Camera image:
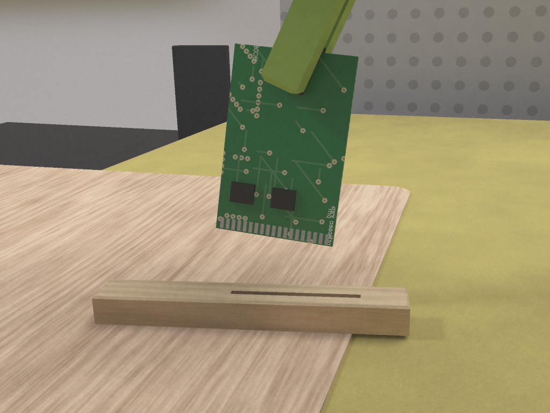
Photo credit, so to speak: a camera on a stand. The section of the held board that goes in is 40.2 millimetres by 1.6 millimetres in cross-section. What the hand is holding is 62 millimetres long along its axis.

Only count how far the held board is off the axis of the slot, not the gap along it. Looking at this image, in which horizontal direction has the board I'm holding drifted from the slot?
To the left.

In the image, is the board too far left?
Yes

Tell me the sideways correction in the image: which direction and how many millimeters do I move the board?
Right, 6.5 mm

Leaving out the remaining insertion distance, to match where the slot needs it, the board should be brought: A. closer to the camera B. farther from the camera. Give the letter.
A

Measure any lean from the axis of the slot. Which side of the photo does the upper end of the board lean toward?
The right.

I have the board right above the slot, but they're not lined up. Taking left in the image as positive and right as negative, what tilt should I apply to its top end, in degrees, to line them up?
8°

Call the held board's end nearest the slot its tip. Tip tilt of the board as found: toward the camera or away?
As found, the tip is tilted 7° toward the camera.
